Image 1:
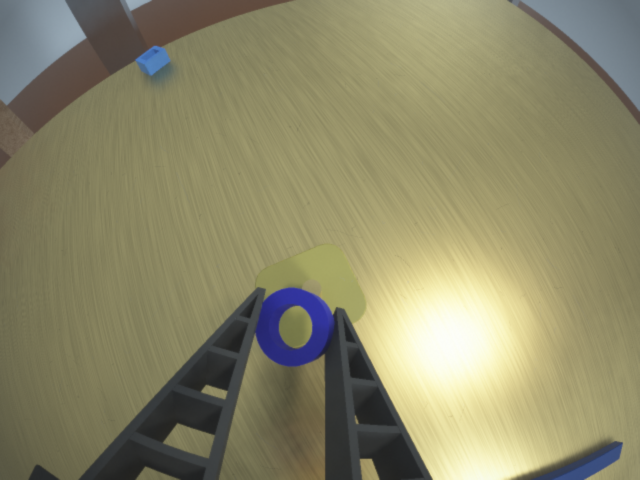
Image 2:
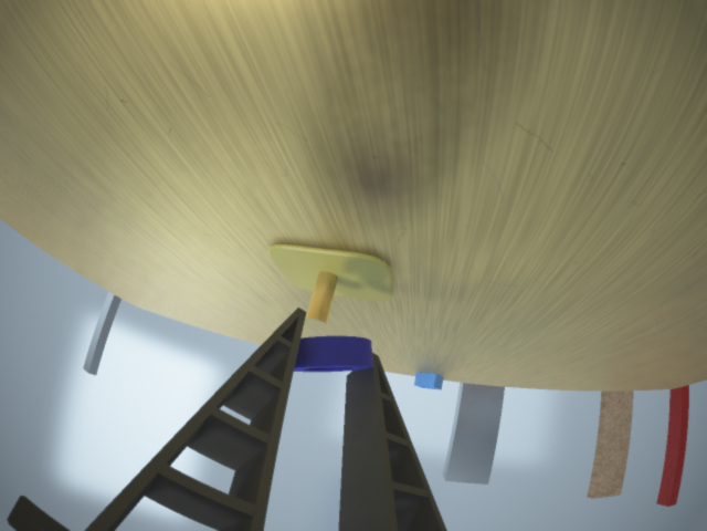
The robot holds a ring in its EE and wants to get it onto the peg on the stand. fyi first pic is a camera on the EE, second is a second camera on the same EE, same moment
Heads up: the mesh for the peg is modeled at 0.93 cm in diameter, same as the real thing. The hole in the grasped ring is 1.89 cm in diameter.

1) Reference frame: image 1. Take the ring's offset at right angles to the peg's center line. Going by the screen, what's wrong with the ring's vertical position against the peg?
It's low

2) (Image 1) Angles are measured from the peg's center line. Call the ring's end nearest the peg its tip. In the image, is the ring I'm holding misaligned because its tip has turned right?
Yes

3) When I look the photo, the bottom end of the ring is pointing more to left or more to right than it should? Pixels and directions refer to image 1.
right

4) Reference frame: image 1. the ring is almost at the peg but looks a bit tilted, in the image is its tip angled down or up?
its tip is angled up.

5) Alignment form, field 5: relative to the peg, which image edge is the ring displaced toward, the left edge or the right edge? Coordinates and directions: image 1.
Left edge

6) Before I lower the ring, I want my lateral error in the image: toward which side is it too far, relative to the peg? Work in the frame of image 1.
The left.
